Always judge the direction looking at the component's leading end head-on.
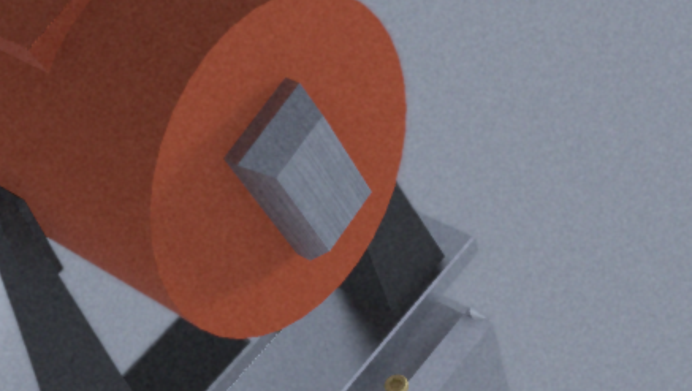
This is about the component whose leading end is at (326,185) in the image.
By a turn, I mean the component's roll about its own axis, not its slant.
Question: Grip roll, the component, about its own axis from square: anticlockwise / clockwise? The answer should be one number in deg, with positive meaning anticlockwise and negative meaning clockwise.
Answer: +11.7

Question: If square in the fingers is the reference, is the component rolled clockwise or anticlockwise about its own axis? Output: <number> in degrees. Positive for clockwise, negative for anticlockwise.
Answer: -11.7
